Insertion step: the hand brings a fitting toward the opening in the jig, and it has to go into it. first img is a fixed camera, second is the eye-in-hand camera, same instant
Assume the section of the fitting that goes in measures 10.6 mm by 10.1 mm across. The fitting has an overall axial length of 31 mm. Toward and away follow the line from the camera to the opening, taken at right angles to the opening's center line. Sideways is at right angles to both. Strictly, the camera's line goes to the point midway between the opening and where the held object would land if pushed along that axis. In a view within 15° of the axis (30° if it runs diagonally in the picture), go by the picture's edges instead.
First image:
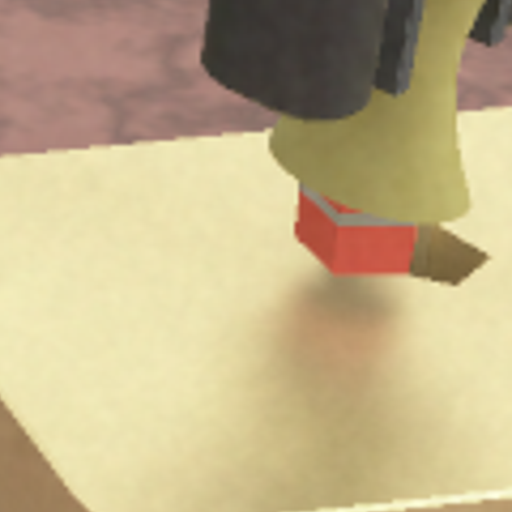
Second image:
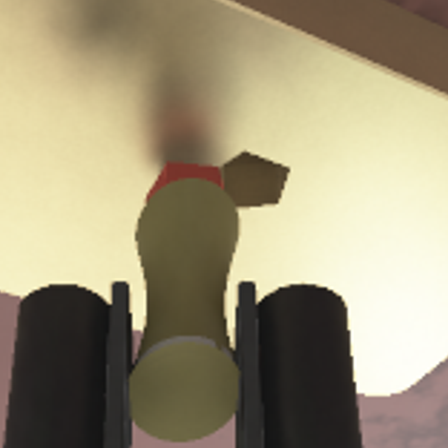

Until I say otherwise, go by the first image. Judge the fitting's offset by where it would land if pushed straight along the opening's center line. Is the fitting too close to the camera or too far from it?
Too close
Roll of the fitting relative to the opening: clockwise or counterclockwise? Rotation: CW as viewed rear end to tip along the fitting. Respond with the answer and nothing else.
counterclockwise
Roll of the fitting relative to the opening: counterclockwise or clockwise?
counterclockwise
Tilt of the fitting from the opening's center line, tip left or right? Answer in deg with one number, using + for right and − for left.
2
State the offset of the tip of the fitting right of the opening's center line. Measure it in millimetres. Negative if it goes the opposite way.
-5
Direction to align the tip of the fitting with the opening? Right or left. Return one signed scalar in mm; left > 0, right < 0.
-5
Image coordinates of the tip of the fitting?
(358, 249)
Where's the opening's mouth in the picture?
(424, 252)
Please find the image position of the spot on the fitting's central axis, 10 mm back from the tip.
(370, 152)
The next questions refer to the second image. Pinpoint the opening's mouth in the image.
(248, 182)
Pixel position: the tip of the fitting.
(188, 187)
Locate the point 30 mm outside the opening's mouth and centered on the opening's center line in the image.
(262, 375)
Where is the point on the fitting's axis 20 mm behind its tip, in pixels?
(185, 312)
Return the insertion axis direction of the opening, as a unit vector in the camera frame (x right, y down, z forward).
[-0.03, -0.78, 0.62]
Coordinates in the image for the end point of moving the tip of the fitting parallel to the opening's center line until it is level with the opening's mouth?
(188, 174)
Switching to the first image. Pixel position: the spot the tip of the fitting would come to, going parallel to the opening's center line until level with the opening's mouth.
(354, 272)
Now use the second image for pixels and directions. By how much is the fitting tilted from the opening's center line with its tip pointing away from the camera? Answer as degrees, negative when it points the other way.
1
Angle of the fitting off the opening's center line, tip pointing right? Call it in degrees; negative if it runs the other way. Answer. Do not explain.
2
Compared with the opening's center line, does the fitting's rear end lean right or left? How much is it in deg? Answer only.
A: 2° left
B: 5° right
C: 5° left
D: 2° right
A
